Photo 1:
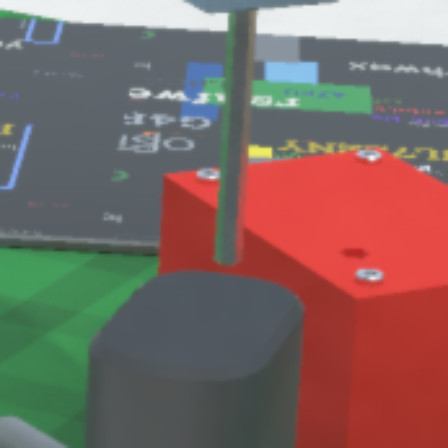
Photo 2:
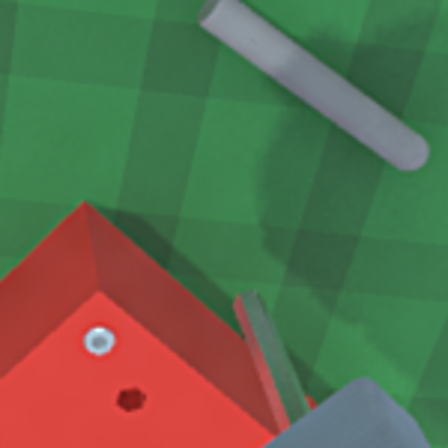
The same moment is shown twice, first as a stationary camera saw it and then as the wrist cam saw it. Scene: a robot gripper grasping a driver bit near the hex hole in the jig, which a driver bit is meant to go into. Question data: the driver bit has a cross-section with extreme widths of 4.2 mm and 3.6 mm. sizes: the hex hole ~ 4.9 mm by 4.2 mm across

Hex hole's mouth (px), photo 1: [354, 253]
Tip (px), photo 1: [227, 262]
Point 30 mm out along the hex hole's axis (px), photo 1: [367, 66]
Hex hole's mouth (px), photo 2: [131, 399]
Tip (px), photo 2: [247, 300]
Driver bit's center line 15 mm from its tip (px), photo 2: [271, 360]
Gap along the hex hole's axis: 2 mm
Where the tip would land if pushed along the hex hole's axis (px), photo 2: [244, 292]
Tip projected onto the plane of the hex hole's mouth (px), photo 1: [227, 276]

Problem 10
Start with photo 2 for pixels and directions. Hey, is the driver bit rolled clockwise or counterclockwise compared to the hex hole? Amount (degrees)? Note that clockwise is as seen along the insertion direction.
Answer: Unclear from this view: somewhere between 17.0° clockwise and 14.0° counterclockwise. I'd look again from closer, or from another side.

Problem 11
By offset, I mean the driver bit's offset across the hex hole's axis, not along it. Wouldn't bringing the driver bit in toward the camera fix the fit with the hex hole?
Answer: No

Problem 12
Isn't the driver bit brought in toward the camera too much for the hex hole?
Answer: Yes

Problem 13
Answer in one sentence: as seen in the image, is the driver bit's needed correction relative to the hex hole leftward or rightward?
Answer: Its needed correction is leftward.

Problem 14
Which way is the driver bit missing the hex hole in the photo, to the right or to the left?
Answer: It's missing it to the right.

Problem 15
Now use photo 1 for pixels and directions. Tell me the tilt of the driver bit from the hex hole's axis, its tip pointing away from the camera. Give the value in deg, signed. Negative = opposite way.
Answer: 0.0
